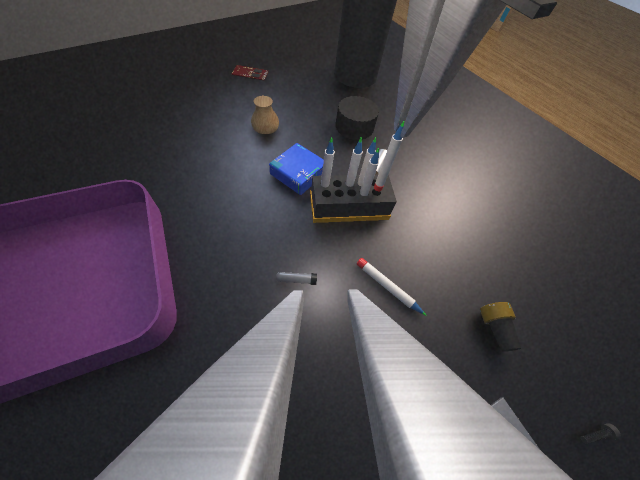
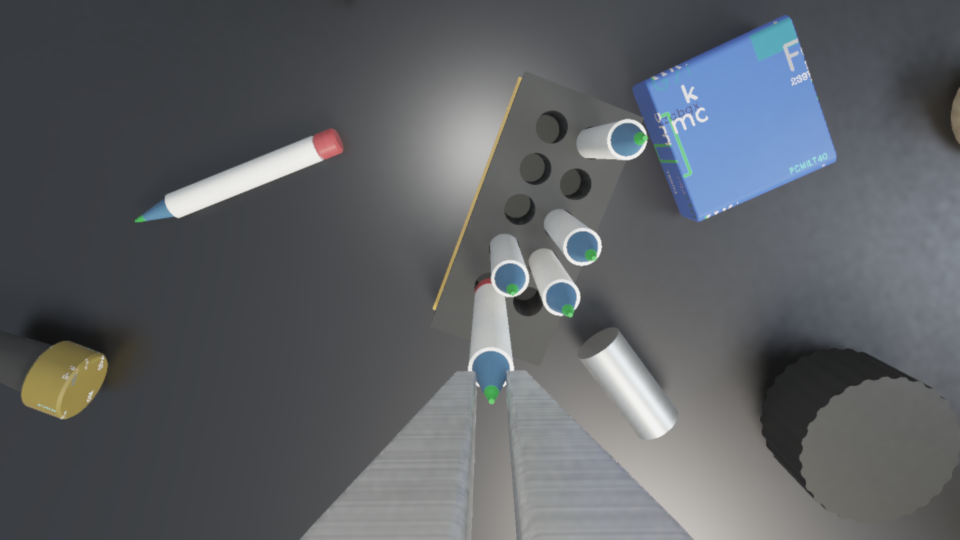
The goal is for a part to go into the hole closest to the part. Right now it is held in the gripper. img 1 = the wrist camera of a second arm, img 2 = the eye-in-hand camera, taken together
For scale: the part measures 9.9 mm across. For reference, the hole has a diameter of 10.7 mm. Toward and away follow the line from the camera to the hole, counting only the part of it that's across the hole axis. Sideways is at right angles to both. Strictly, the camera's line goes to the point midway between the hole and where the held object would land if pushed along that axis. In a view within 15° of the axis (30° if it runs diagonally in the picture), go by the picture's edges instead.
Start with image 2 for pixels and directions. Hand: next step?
It's lined up and straight, so guide it straight in.
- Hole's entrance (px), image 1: (376, 192)
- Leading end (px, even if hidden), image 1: (377, 188)
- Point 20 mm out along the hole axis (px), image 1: (381, 180)
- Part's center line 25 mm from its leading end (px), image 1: (383, 172)
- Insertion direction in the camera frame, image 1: [-0.08, 0.51, 0.85]
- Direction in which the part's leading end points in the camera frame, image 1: [-0.08, 0.51, 0.85]
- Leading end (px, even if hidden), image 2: (489, 292)
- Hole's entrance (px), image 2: (489, 287)
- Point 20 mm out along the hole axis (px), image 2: (489, 301)
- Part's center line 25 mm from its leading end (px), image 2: (489, 312)
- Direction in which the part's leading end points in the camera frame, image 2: [0.01, -0.20, 0.98]
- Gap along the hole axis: 6.2 mm
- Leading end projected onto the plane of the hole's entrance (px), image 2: (489, 287)
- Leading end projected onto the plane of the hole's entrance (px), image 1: (376, 192)
